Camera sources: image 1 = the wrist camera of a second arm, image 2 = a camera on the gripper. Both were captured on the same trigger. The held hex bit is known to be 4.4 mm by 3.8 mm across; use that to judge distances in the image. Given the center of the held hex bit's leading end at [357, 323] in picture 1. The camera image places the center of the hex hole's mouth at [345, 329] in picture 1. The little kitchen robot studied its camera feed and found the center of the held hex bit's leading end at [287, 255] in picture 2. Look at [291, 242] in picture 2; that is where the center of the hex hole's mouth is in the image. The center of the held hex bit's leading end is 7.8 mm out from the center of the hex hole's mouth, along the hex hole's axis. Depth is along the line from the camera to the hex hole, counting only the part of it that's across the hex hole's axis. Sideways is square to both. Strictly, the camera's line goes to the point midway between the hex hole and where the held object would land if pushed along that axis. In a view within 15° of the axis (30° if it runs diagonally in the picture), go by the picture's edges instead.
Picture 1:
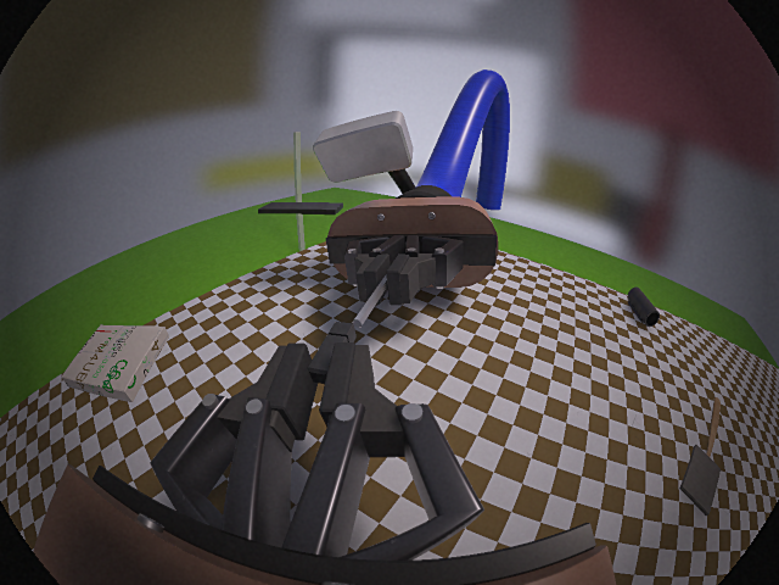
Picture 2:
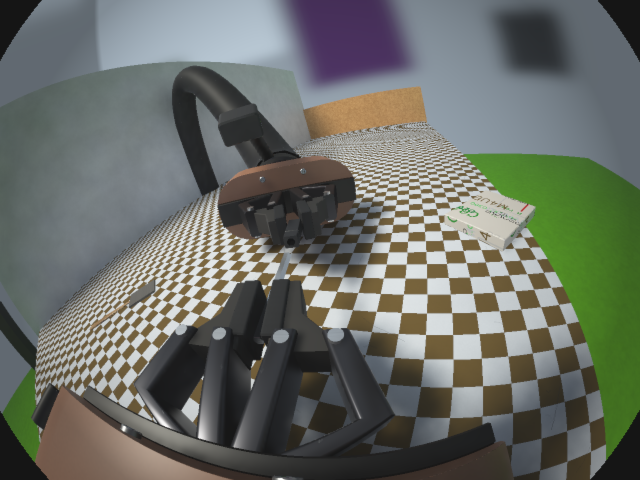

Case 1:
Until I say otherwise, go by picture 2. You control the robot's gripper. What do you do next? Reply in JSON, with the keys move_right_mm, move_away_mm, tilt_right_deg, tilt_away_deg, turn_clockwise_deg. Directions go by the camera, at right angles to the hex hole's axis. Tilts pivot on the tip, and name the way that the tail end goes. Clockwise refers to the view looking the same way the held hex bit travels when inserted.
{"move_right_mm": 0.1, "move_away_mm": -3.5, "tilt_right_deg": 3, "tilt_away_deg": -4, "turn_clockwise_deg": 4}
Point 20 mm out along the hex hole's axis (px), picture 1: [362, 299]
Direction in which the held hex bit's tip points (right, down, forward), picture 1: [-0.30, 0.48, -0.82]
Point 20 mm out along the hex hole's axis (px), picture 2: [285, 263]
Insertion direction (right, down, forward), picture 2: [0.01, -0.44, 0.90]
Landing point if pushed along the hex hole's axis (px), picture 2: [289, 247]
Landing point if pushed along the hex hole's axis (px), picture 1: [350, 336]
